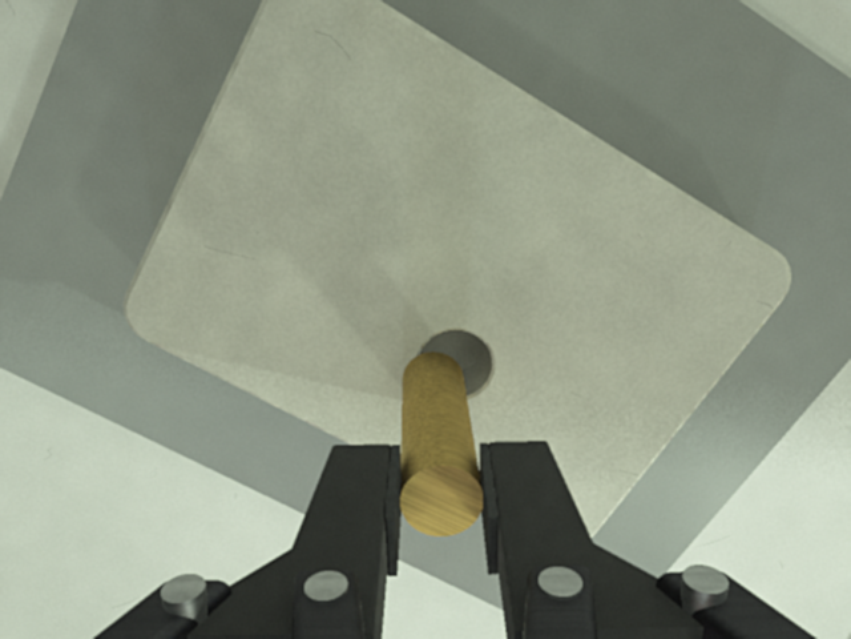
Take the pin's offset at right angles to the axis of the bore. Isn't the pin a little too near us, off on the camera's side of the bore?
No

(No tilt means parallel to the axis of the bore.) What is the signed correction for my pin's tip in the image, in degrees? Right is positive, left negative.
1.6°

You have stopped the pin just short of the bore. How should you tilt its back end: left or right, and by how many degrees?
Left, 1.6°

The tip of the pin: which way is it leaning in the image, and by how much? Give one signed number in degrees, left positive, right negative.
1.6°

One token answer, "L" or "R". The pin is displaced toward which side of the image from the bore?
L

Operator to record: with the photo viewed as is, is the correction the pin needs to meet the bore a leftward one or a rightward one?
Rightward
